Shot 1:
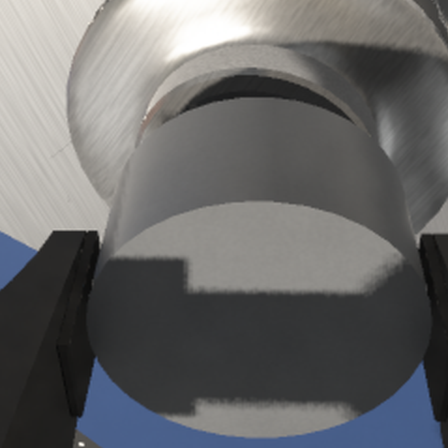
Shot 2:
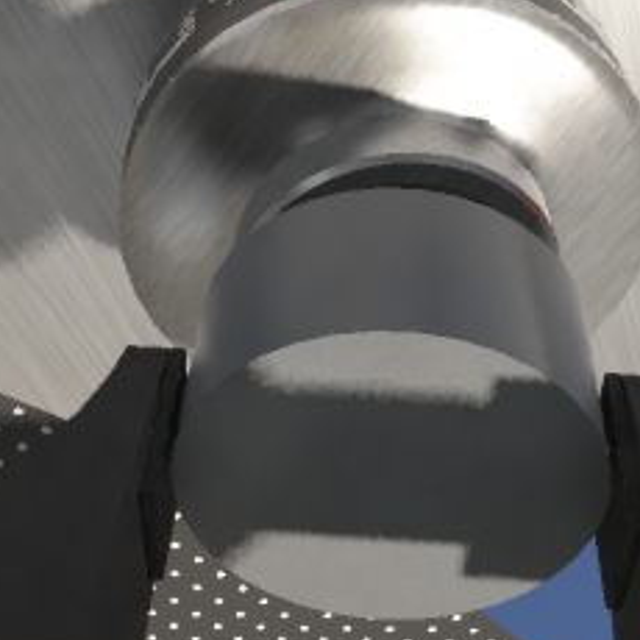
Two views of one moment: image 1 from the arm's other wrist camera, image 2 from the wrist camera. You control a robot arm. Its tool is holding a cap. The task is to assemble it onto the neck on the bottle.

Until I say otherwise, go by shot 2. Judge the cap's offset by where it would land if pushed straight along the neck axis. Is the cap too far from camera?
No
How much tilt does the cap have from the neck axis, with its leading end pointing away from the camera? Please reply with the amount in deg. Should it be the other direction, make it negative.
1
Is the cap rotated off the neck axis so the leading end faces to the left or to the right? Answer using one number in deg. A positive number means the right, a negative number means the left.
6
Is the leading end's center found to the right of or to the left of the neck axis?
left
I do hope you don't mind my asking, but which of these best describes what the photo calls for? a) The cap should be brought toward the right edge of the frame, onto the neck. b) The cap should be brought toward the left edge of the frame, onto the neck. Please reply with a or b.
a
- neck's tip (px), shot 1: (254, 177)
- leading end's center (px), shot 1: (259, 218)
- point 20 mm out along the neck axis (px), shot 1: (242, 246)
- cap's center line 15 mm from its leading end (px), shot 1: (258, 277)
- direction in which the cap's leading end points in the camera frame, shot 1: [0.02, -0.55, 0.83]
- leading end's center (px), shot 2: (391, 342)
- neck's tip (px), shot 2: (398, 293)
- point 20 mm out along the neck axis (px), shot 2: (412, 388)
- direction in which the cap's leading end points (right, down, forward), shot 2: [0.06, -0.65, 0.76]
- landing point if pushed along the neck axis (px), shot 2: (384, 289)
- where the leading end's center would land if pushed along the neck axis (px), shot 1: (265, 180)
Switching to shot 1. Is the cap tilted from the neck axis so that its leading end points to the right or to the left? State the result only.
left
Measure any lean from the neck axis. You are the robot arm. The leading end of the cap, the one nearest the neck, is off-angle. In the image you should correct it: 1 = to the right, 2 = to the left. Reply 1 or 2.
1
